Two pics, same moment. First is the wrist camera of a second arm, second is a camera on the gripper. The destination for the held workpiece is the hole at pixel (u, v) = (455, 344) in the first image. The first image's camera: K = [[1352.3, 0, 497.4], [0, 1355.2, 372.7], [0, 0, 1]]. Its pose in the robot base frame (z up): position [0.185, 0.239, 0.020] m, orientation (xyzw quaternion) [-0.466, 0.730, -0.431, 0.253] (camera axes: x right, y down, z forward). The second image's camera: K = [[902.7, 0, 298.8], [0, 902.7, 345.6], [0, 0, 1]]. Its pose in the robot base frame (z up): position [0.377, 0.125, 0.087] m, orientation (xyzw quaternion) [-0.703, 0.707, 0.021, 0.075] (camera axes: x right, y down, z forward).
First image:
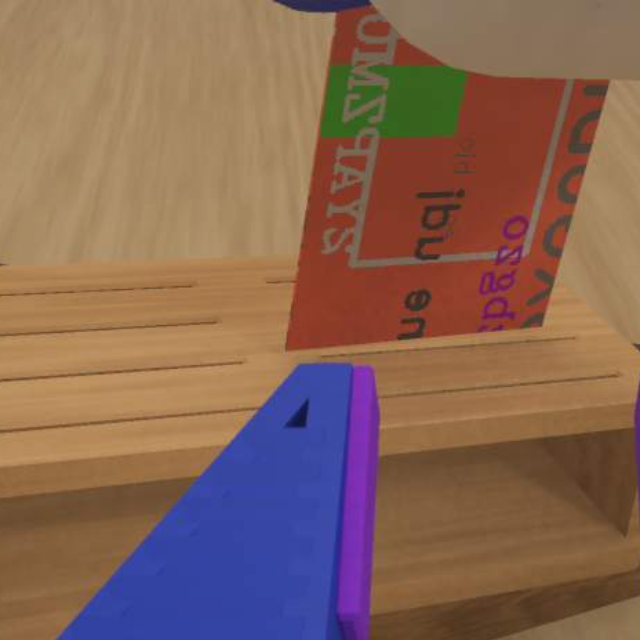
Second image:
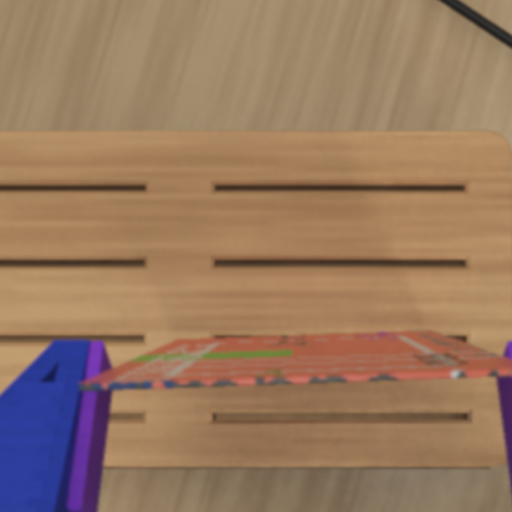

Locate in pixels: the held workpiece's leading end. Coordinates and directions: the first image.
[419, 337]

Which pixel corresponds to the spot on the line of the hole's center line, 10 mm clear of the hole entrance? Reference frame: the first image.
[462, 297]

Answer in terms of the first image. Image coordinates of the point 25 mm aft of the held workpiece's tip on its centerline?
[444, 223]

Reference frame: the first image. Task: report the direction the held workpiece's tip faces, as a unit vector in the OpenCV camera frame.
[-0.21, 0.81, 0.55]

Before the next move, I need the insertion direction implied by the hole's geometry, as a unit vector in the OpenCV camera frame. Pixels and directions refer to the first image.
[-0.15, 0.88, 0.44]

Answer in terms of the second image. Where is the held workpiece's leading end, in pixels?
[304, 336]

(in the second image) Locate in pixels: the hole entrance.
[340, 338]

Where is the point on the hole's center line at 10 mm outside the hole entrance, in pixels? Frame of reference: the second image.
[342, 334]

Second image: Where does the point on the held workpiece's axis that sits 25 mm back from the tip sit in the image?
[304, 344]

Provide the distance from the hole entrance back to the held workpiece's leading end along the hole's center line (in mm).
1.8 mm

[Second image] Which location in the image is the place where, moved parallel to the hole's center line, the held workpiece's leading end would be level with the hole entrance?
[304, 337]

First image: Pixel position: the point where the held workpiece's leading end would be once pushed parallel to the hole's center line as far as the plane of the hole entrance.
[418, 346]

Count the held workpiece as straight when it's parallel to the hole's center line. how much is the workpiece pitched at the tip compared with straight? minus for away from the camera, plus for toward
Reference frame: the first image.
-7.5°

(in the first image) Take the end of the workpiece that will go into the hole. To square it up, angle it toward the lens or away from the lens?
Toward the lens

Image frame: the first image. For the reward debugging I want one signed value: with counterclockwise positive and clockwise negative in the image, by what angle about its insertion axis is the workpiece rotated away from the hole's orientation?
2.0°

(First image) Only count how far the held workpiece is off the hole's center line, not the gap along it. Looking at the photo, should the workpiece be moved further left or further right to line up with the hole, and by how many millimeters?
Further right, 7.0 mm

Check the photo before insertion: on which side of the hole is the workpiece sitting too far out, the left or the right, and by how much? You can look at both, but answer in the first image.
The left, 7.0 mm

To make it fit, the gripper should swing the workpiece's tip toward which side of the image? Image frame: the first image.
Right

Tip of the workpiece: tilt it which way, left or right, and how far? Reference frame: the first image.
3.7° to the right

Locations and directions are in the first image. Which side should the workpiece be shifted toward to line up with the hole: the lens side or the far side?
the far side

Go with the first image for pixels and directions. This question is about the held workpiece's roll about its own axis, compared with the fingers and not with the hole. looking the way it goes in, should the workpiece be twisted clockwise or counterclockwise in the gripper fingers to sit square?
clockwise
